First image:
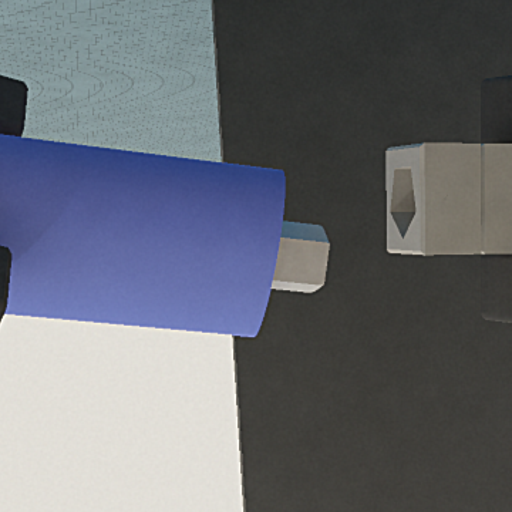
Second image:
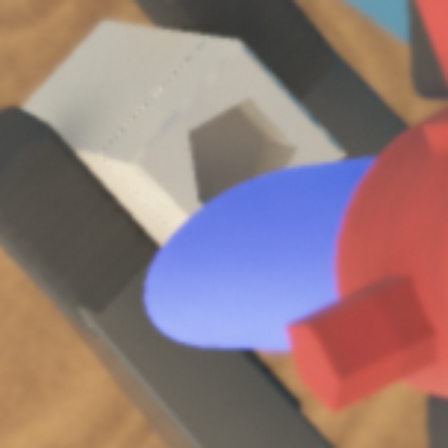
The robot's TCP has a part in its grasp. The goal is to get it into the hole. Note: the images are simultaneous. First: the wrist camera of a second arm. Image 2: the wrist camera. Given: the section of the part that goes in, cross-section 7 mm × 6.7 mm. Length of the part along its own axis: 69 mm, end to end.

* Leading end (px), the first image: (320, 260)
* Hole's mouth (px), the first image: (402, 199)
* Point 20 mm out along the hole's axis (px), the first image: (216, 200)
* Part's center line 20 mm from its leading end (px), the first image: (123, 239)
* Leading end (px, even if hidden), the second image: (239, 256)
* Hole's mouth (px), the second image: (240, 158)
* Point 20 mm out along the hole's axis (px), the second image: (347, 186)
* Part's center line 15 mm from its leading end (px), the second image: (330, 252)
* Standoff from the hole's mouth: 10 mm
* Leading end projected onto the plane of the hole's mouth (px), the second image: (192, 239)
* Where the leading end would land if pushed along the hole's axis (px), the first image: (407, 259)
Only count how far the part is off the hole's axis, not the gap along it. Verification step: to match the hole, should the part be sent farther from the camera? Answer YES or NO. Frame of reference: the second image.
YES
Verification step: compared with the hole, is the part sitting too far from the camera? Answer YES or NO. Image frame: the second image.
NO
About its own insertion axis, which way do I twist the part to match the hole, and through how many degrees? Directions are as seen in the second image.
Counterclockwise, through 24 degrees.
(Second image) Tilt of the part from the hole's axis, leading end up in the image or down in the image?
Down
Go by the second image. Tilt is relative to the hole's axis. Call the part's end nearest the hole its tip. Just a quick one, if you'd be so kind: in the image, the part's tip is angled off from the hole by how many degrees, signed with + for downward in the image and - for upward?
+8°
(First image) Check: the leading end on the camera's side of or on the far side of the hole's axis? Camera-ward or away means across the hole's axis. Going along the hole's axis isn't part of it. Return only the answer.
Camera's side
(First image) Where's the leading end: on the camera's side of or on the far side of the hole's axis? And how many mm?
1 mm to the camera's side
